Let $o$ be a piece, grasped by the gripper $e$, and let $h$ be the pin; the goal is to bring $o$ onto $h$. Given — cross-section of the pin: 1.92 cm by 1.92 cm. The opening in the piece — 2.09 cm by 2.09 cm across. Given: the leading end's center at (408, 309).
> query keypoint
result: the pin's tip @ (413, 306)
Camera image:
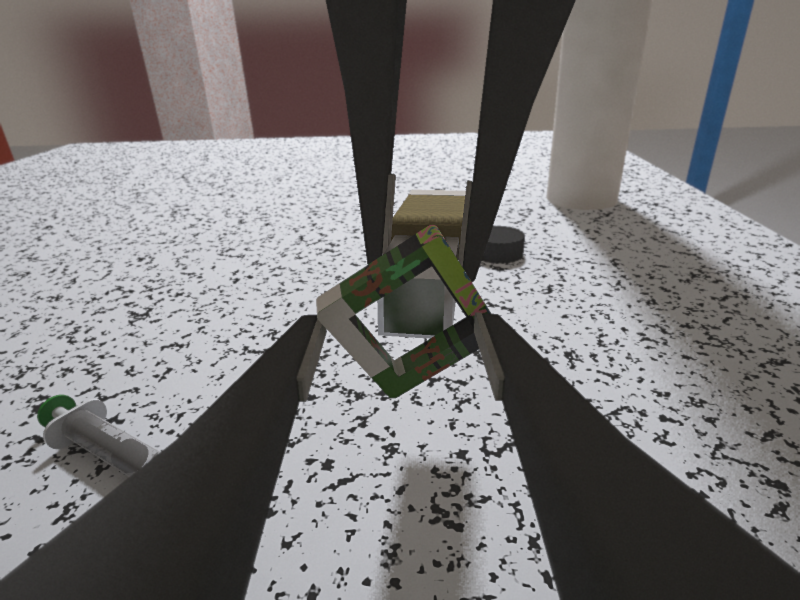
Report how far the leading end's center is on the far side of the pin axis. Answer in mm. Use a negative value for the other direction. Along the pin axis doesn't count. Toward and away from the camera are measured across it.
-2.9
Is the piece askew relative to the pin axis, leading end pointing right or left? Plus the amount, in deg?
21° left
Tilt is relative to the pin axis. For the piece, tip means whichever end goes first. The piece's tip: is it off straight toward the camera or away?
Toward, by 4°.
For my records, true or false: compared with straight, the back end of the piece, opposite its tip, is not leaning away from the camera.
False
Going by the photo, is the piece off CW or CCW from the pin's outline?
It's off 31° CCW.
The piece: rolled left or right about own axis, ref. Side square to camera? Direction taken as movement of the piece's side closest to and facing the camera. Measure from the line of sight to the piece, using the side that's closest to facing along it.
Left
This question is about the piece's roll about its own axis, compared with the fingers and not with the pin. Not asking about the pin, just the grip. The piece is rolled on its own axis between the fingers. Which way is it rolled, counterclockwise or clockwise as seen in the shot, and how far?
Counterclockwise, 31°
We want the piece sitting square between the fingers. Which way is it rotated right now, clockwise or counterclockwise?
Right now it's rotated counterclockwise, by 31°.
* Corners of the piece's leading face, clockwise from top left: (312, 299), (433, 221), (495, 318), (387, 383)
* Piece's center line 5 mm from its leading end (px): (413, 321)
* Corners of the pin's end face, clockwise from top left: (382, 276), (444, 279), (443, 336), (384, 332)
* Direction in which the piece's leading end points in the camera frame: [-0.18, -0.52, 0.84]
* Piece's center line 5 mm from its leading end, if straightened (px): (405, 318)
